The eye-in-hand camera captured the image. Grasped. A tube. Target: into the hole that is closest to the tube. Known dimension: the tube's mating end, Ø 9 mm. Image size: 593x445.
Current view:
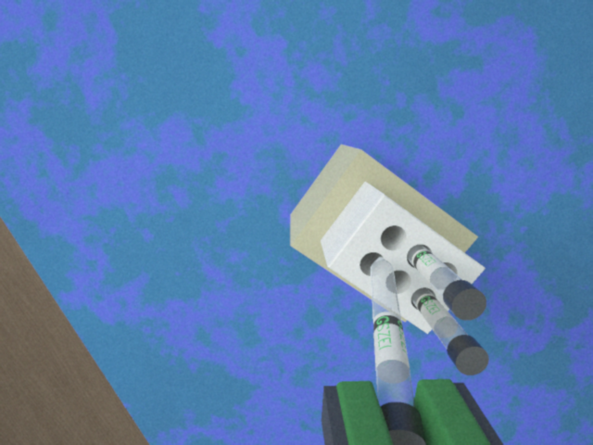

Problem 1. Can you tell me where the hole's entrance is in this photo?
(372,264)
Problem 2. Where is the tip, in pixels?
(380,259)
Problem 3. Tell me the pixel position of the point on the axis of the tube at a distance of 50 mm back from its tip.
(390,346)
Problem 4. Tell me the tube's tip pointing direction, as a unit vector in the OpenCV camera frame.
[0.15, -0.43, 0.89]
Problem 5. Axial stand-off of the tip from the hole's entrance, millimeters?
3.1 mm
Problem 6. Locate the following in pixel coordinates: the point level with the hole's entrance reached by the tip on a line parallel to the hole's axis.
(378,256)
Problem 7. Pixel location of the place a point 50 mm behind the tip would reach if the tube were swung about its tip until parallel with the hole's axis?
(423,319)
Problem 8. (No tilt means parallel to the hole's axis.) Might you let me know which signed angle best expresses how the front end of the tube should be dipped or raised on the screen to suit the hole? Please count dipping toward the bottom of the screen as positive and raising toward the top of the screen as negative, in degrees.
+11°
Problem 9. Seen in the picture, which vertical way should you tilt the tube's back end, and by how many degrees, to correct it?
Up, 11°
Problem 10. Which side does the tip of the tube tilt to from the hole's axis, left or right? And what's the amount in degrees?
right, 10°
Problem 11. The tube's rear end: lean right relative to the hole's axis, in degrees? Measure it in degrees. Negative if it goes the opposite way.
-10
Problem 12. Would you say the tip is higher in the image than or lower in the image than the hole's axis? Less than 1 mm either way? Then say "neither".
higher
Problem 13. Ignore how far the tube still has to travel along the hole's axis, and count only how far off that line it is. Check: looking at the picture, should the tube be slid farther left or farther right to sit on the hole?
Farther left
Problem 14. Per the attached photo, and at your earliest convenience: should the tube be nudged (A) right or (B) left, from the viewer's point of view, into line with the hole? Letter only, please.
B
